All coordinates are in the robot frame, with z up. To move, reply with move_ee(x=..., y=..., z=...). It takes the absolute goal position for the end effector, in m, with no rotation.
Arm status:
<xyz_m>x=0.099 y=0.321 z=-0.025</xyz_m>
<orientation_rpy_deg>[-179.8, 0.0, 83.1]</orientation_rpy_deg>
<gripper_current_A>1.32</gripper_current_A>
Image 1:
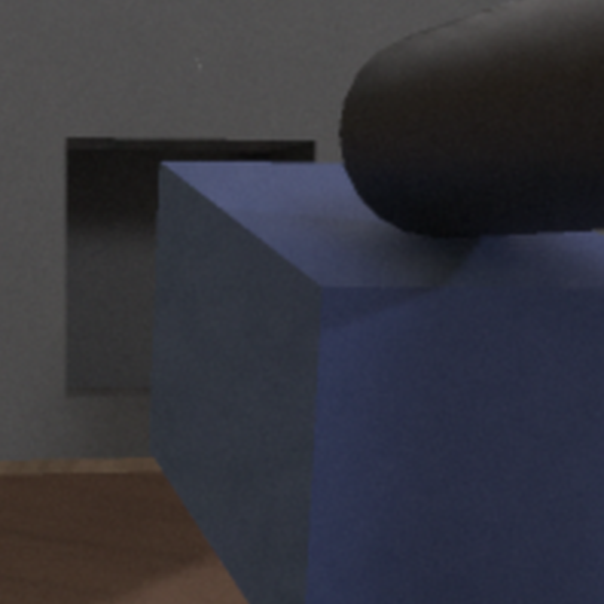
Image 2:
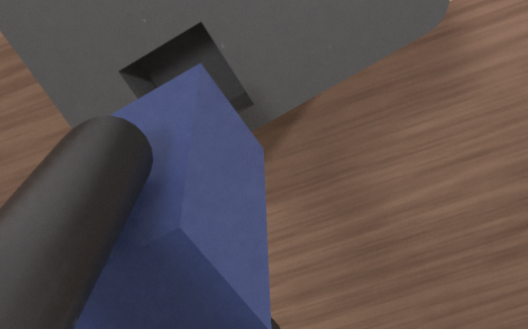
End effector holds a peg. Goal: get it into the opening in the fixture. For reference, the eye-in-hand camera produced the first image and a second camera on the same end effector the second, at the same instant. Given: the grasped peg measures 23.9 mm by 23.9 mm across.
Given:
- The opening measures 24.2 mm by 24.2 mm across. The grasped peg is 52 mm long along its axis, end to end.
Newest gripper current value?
1.32 A
